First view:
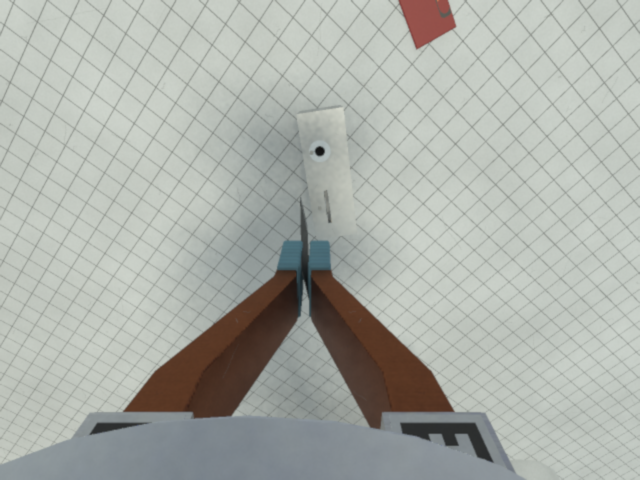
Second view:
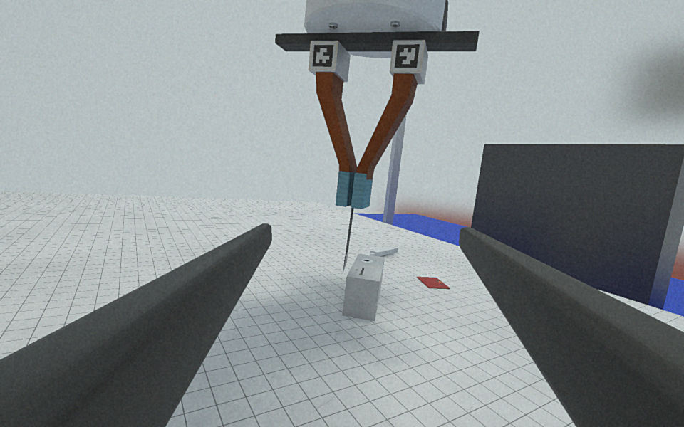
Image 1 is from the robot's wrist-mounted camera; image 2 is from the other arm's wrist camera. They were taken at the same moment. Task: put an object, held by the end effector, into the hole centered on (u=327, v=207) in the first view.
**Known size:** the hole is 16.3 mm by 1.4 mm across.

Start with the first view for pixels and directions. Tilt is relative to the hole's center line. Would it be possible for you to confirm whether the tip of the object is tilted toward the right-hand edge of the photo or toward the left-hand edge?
It is tilted toward the left-hand edge.

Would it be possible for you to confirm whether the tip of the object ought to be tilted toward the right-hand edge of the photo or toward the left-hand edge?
It ought to be tilted toward the right-hand edge.

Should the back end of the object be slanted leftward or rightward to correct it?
It should be slanted leftward.

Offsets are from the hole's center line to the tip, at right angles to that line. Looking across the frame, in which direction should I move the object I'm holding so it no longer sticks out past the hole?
To the right.

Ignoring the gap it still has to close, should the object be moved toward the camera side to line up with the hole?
Yes

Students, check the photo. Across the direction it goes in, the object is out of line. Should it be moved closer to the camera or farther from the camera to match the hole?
Closer

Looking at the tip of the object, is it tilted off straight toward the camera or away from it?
Toward

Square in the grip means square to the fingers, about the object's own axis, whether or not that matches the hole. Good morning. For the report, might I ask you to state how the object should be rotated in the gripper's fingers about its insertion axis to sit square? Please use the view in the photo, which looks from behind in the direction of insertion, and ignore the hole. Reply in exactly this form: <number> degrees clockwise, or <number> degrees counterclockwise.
10 degrees clockwise

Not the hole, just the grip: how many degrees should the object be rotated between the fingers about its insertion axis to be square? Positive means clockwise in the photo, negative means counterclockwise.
10°

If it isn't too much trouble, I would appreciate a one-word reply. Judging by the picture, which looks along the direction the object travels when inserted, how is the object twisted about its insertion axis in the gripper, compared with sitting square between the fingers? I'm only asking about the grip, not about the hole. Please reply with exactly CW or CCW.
CCW
